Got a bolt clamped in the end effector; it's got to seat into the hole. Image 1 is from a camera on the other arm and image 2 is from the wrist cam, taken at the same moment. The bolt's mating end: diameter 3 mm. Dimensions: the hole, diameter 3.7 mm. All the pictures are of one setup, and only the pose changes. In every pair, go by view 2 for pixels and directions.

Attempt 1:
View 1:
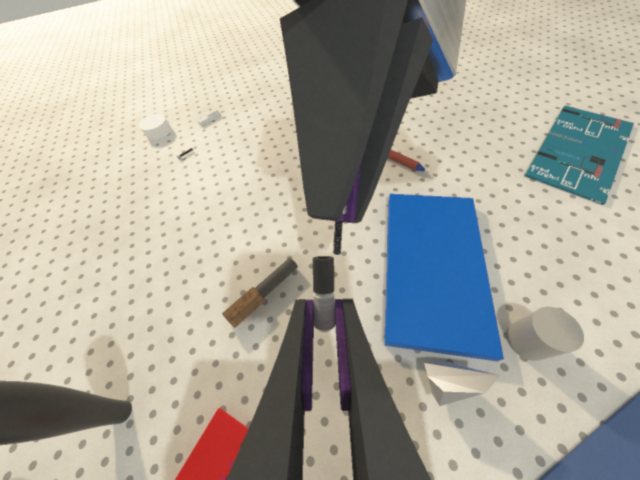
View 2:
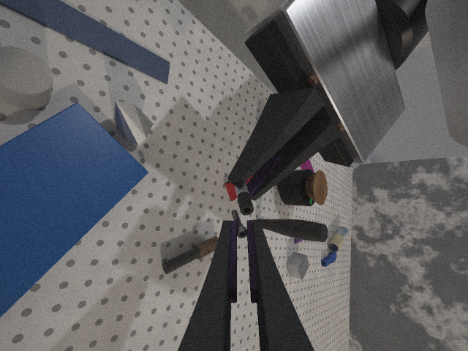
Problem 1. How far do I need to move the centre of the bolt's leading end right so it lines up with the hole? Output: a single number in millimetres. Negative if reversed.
7
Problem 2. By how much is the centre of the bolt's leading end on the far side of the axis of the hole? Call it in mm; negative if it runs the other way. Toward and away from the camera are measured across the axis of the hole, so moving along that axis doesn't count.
-1
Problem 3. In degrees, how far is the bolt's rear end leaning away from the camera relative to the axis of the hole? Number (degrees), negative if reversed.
-8
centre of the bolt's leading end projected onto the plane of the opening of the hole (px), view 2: x=233, y=211
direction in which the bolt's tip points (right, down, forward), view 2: [-0.22, -0.41, 0.88]

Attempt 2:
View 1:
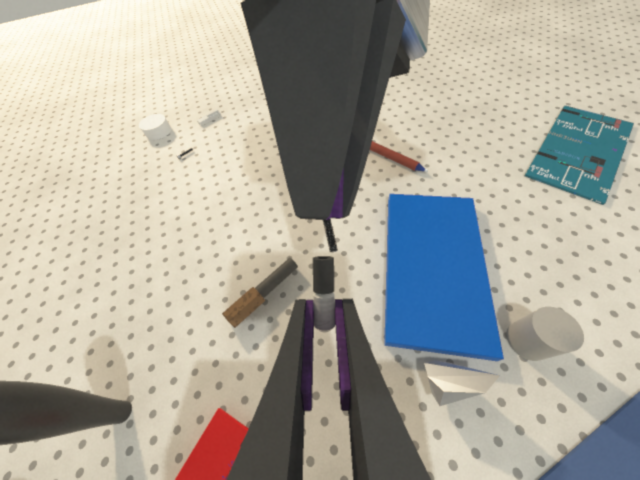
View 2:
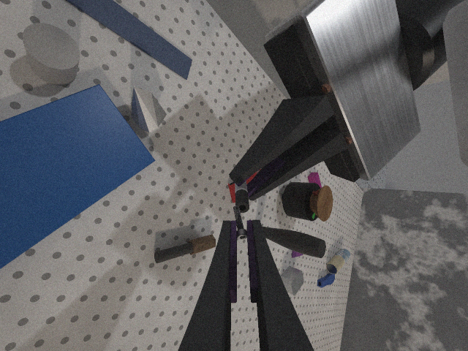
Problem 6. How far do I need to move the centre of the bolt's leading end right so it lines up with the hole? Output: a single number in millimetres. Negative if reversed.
3
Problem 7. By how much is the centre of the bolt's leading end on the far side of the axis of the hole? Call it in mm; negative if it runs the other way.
-2
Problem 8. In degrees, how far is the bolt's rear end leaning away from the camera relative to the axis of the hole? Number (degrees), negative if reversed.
9
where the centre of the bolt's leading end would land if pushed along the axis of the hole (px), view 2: x=236, y=204
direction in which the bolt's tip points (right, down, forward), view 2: [-0.16, -0.65, 0.75]
